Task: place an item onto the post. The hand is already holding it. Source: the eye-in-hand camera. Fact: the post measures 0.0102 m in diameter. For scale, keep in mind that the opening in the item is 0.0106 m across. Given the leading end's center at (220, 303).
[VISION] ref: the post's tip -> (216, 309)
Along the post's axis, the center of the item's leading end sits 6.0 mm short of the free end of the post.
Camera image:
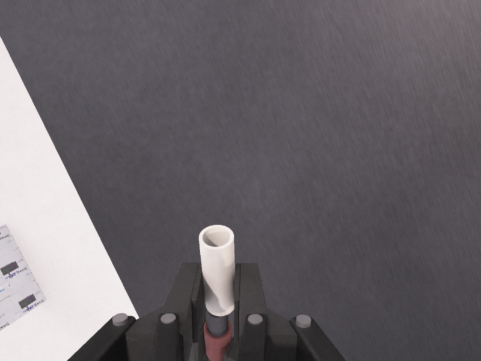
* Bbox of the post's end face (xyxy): [208, 301, 225, 317]
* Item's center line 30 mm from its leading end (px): (217, 255)
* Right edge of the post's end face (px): (225, 308)
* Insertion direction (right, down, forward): [-0.01, 0.77, 0.64]
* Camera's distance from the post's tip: 18.3 cm
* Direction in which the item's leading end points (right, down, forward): [0.01, 0.81, 0.58]
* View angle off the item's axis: 36.9°
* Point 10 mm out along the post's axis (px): (216, 296)
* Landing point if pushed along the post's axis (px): (221, 311)
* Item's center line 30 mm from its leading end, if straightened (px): (218, 259)
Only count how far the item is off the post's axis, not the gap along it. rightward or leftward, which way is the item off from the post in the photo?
rightward
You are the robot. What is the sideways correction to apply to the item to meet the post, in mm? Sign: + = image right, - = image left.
-1.9 mm
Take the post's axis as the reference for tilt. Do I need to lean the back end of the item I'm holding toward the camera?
Yes.
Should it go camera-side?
No.
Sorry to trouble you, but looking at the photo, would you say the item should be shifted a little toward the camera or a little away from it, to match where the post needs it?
away
